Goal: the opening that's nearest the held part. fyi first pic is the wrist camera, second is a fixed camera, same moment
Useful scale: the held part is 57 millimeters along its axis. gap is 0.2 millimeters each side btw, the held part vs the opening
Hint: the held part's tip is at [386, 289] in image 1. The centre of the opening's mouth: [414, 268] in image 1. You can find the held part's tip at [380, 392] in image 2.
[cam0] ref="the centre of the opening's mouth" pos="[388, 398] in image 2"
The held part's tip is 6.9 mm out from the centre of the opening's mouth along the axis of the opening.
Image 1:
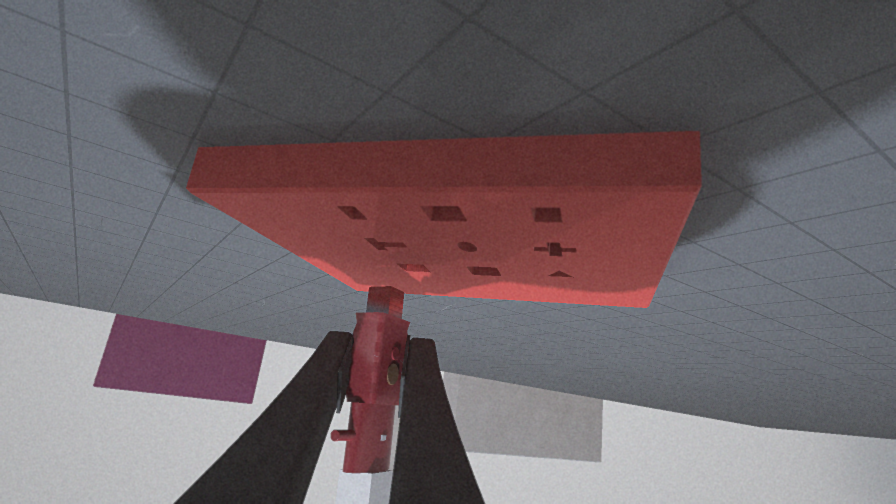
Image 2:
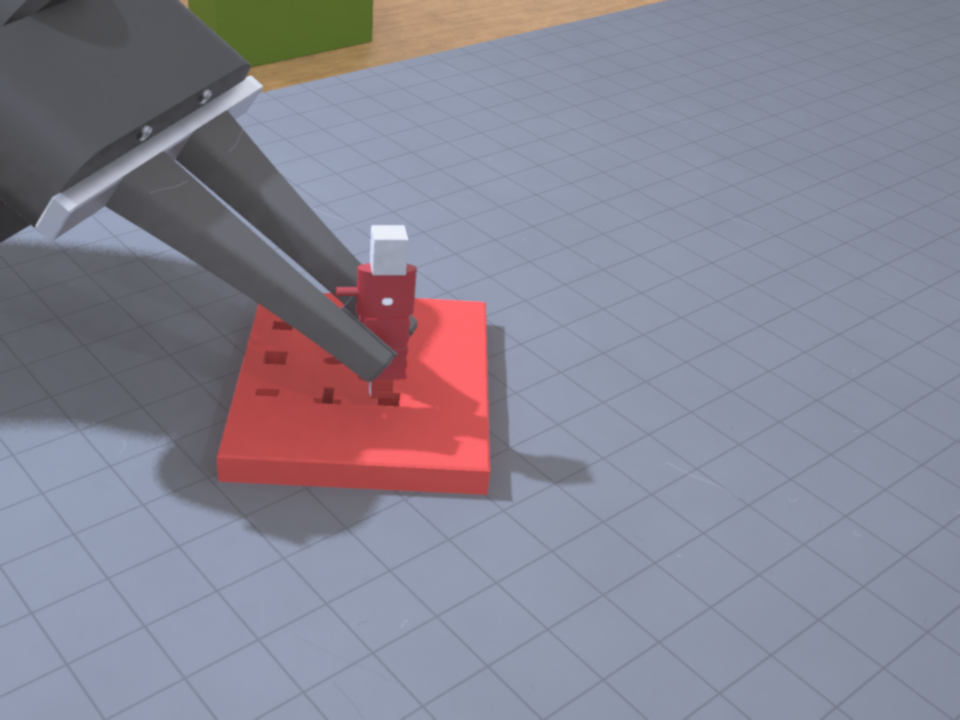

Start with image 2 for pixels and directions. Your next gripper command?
Swing the held part's rear end 2° nearer to the camera, pivoting on its leading end. Turn it 9° clockwise, as seen from its rear end. Shift the held part 2.7 mm to the right and 5.9 mm further from the camera. Then slide it straight in.
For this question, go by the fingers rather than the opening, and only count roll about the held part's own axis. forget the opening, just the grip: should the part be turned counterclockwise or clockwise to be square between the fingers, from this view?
clockwise
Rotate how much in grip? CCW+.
-28°
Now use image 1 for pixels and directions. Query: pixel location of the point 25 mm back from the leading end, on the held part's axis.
[376, 385]
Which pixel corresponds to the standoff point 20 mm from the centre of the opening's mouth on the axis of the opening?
[403, 341]
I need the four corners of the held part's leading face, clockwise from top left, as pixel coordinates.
[369, 286], [391, 285], [404, 291], [382, 292]
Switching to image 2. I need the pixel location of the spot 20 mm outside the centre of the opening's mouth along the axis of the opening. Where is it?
[390, 348]
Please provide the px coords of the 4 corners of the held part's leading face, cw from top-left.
[368, 386], [390, 386], [392, 398], [370, 398]
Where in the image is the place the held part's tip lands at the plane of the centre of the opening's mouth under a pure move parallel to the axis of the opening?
[379, 409]
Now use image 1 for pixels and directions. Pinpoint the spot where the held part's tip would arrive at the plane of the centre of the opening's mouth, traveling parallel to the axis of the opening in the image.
[390, 264]
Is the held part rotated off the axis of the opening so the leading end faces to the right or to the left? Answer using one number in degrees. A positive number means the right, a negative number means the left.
-3
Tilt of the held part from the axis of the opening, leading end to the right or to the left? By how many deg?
Left, 3°
